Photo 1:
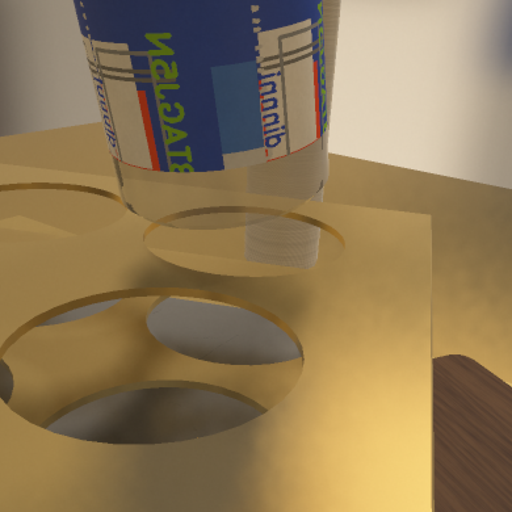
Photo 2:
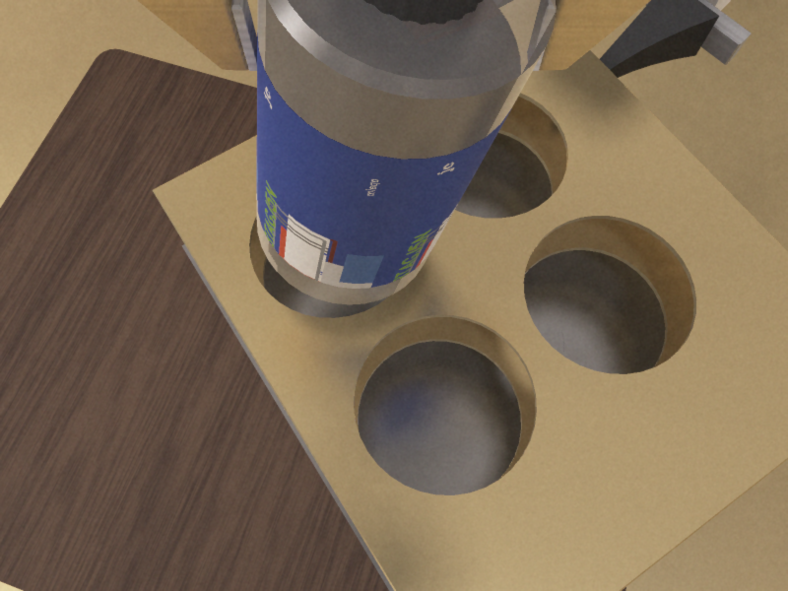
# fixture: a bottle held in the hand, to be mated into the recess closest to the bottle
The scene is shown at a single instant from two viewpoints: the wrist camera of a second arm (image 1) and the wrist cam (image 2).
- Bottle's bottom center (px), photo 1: (226, 186)
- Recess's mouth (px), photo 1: (245, 236)
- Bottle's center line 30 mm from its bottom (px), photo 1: (208, 56)
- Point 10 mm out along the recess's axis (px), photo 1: (246, 198)
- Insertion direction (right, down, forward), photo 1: [-0.06, 0.90, 0.44]
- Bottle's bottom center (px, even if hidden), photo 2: (345, 225)
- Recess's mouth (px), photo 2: (332, 240)
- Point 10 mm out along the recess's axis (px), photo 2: (329, 224)
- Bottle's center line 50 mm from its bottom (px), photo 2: (373, 120)
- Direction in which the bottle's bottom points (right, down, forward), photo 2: [-0.19, 0.37, 0.91]
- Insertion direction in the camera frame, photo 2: [0.00, 0.38, 0.93]
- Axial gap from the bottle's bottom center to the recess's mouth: 13.2 mm
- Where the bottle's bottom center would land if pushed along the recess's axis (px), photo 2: (348, 246)
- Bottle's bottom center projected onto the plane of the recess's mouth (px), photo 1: (225, 237)
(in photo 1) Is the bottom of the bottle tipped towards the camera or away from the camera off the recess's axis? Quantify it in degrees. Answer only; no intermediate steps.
Away, 7°
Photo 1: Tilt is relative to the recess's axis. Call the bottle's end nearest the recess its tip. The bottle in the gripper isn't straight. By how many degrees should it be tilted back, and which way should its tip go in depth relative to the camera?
7°, tip toward the camera
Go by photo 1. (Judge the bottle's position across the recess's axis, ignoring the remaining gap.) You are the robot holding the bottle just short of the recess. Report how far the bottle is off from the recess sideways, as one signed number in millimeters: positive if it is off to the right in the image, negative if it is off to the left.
-5.1 mm
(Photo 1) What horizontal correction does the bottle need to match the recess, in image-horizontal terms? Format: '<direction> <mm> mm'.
right 5.1 mm
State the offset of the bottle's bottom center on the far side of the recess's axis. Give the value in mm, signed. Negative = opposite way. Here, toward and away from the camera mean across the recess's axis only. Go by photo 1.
-1.6
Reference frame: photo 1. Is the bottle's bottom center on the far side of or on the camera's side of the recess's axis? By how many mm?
Camera's side, 1.6 mm
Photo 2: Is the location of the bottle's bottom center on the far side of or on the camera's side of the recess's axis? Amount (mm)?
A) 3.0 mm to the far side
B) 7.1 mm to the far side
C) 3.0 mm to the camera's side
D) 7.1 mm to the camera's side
C
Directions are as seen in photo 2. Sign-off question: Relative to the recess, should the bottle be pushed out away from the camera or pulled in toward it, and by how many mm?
Out away from the camera, 3.0 mm
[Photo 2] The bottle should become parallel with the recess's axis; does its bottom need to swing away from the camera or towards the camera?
Towards
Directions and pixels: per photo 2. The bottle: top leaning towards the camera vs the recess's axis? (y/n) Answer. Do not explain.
Yes
